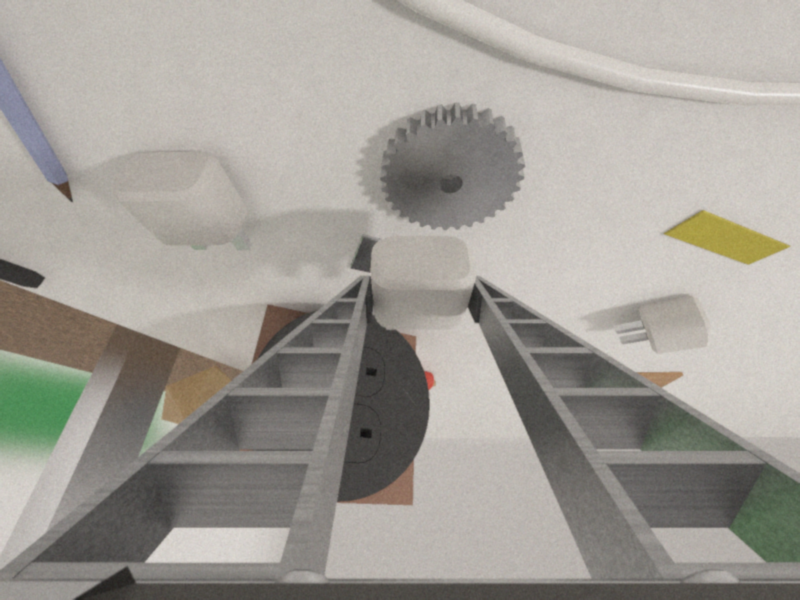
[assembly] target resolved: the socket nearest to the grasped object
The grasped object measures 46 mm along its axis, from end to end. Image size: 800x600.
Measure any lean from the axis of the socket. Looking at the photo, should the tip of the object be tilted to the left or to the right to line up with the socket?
To the left.
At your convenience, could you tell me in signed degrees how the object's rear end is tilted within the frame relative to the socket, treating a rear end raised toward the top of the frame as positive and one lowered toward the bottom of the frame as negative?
+9°
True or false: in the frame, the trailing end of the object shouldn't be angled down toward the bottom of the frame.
False
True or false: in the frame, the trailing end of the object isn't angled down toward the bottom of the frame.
True
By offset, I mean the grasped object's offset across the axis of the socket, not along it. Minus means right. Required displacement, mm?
4 mm
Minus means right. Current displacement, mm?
-4 mm
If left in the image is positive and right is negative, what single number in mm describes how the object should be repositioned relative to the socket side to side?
+4 mm
